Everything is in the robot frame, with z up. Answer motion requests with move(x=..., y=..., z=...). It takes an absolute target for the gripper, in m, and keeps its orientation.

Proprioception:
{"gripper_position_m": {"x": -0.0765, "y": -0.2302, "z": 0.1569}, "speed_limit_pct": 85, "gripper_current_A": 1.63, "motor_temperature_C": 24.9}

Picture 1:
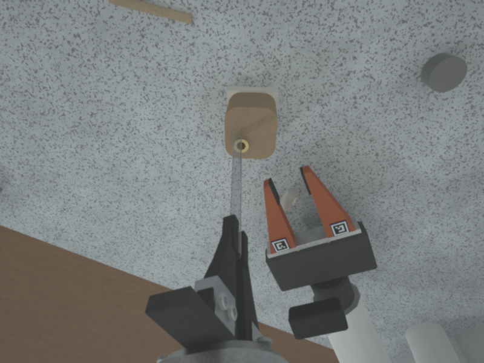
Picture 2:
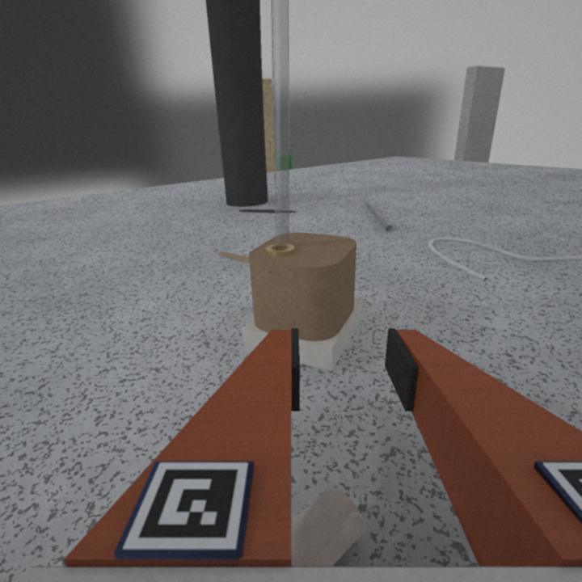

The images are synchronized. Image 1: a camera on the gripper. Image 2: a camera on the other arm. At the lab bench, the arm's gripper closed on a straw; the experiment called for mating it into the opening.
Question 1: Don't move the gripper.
move(x=-0.0765, y=-0.2302, z=0.1569)
